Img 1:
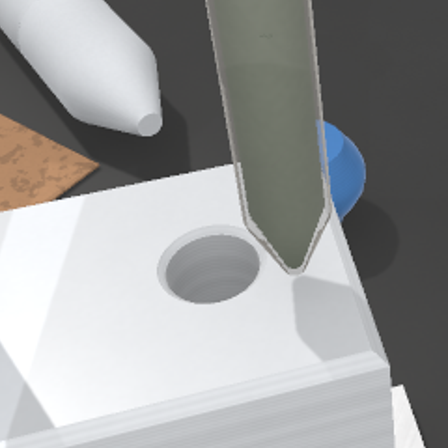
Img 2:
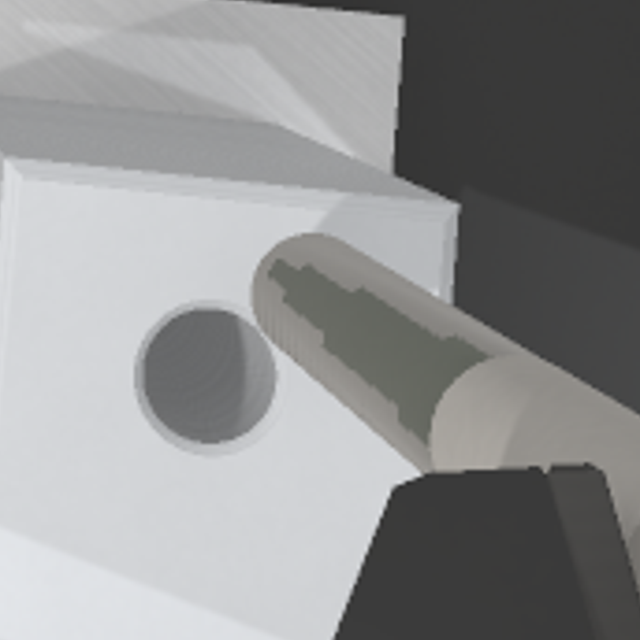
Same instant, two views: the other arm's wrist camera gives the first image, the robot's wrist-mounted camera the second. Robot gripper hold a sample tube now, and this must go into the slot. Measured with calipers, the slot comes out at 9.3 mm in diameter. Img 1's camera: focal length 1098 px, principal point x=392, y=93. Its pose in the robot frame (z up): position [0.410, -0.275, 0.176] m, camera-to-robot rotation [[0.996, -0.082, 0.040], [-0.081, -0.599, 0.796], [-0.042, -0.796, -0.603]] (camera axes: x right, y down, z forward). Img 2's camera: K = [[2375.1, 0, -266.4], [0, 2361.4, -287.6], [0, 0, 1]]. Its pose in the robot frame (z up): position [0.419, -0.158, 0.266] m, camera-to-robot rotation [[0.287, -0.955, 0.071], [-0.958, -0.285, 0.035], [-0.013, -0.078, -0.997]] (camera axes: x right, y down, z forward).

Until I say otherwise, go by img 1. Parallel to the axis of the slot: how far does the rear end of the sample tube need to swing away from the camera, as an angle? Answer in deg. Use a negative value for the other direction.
0

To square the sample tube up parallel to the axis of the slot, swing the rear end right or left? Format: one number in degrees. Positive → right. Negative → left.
0

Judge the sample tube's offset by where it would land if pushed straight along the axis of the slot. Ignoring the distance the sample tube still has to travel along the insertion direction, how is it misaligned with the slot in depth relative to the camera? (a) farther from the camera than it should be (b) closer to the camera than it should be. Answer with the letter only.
b

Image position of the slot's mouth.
x=211, y=262

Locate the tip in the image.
x=295, y=267

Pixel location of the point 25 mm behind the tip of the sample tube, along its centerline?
x=266, y=54

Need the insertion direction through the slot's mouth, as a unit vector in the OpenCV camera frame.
[0.04, 0.80, 0.60]

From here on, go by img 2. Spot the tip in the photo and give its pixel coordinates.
x=288, y=277

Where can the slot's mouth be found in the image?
x=211, y=377

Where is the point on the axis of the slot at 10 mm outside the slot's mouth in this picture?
x=240, y=408

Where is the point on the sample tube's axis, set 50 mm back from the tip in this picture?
x=517, y=443

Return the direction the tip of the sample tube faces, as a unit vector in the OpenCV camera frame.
[0.01, 0.08, 1.00]

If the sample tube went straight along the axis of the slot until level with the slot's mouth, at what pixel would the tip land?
x=284, y=274

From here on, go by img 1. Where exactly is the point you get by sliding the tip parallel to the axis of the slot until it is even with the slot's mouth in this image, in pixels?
x=296, y=277

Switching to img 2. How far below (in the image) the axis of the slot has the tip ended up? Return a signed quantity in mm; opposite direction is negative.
-7.1

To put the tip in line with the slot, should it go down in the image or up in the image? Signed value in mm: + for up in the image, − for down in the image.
-7.1
